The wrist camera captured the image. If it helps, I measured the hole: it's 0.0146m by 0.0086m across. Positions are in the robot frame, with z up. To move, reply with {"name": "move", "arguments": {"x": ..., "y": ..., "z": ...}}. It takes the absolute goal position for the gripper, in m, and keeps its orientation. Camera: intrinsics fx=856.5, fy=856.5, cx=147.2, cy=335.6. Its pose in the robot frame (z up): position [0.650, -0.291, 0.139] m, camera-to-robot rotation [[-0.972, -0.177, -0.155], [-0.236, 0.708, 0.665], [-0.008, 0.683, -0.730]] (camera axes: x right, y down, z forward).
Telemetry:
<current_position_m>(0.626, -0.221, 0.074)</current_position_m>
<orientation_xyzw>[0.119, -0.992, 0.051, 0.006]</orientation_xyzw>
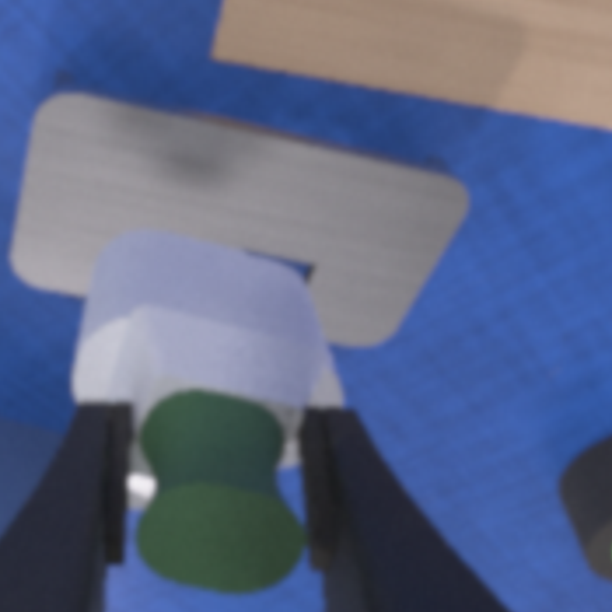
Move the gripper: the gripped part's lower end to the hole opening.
{"name": "move", "arguments": {"x": 0.608, "y": -0.211, "z": 0.060}}
